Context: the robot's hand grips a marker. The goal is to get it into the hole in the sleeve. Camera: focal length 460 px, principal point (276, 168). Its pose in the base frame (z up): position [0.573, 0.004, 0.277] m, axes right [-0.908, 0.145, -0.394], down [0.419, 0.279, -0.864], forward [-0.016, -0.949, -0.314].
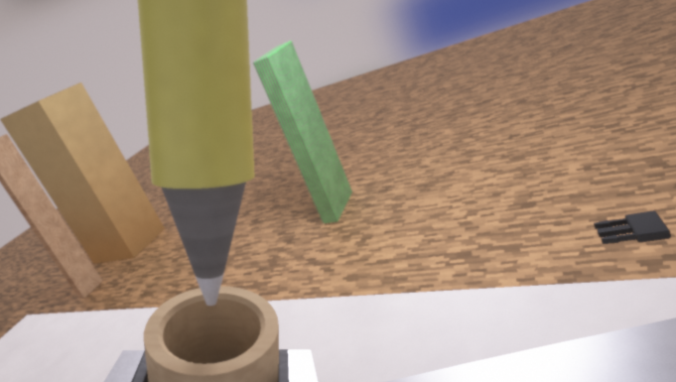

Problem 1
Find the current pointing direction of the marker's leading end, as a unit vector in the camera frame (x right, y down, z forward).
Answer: [0.03, 0.99, 0.16]
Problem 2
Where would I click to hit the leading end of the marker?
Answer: (211, 303)
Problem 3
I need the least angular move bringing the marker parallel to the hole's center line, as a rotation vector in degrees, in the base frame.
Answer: [-10, 0, -4]
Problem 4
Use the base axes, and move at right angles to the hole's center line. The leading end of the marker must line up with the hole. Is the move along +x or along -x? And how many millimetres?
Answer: +x, 0.1 mm
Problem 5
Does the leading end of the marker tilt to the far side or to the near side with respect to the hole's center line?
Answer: Near side
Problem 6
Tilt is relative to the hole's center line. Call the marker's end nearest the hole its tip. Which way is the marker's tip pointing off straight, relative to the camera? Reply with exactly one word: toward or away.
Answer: toward
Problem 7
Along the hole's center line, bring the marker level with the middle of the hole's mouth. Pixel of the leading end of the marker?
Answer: (212, 325)
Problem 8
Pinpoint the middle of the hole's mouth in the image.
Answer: (212, 324)
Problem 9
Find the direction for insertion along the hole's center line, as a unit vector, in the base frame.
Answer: [0.39, -0.06, -0.92]
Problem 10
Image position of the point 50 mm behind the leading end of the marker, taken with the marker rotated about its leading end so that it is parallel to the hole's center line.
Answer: (195, 27)
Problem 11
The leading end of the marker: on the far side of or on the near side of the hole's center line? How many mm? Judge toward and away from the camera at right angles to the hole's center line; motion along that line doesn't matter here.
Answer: Near side, 0.2 mm
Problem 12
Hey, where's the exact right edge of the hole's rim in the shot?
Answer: (260, 319)
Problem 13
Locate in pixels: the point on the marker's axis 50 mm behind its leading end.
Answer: (195, 30)
